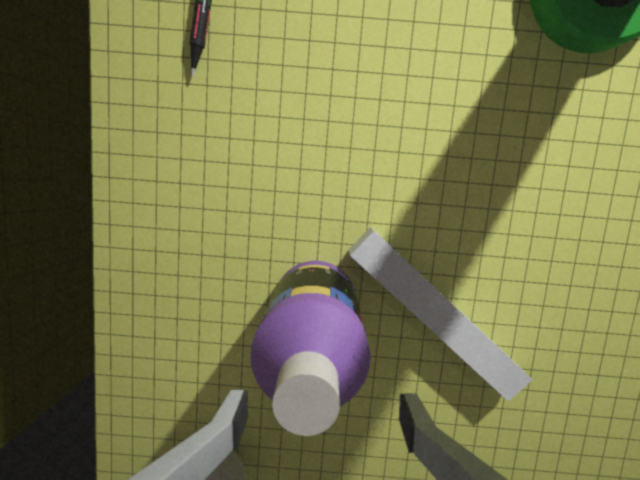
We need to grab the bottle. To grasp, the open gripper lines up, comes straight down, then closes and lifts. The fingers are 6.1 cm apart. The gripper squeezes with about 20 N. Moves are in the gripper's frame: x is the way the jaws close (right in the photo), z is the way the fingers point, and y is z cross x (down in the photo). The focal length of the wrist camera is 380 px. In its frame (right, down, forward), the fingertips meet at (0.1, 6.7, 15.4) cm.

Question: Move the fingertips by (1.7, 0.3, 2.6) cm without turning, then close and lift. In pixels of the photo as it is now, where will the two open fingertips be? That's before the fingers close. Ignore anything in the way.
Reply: (295, 376) and (424, 379)

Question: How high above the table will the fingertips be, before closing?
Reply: 11.7 cm

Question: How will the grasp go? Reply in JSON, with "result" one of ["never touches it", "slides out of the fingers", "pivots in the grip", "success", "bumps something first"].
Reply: {"result": "bumps something first"}

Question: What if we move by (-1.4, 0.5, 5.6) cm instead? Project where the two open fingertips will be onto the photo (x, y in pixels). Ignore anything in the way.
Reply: (244, 352) and (354, 353)

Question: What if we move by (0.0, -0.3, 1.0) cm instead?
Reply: (252, 383) and (395, 386)
